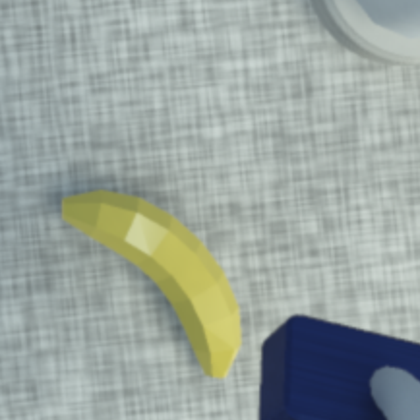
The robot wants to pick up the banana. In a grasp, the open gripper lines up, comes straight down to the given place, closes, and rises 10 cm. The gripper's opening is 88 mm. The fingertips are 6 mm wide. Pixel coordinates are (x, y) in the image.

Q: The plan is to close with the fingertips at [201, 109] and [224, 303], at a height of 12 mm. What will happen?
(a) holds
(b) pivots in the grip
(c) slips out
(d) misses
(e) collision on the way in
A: e
